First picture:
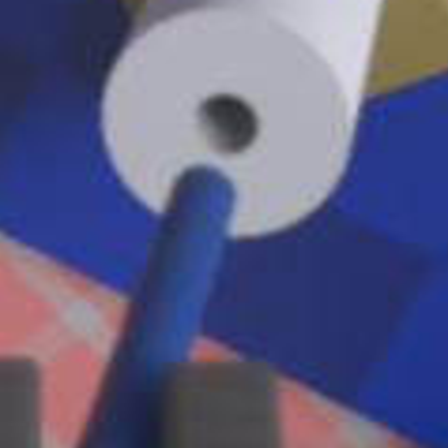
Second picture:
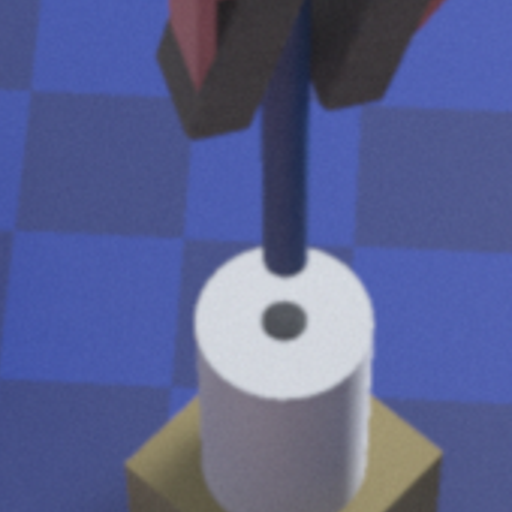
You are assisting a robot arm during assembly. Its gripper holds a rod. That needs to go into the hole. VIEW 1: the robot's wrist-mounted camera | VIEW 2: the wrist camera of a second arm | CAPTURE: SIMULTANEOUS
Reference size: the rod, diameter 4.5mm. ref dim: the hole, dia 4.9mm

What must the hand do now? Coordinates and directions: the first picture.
It's lined up and straight, so push it straight in.
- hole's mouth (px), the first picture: (225, 124)
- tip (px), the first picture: (203, 195)
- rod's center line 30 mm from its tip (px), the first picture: (130, 413)
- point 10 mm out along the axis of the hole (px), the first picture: (206, 181)
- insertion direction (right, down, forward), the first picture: [0.22, -0.35, 0.91]
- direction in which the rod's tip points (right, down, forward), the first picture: [0.22, -0.35, 0.91]
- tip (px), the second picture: (285, 258)
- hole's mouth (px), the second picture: (284, 320)
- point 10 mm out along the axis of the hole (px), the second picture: (284, 270)
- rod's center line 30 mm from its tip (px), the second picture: (285, 84)
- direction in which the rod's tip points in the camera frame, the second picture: [0.03, 0.51, 0.86]
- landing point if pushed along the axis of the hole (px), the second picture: (285, 320)
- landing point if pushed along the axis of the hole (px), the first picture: (227, 124)
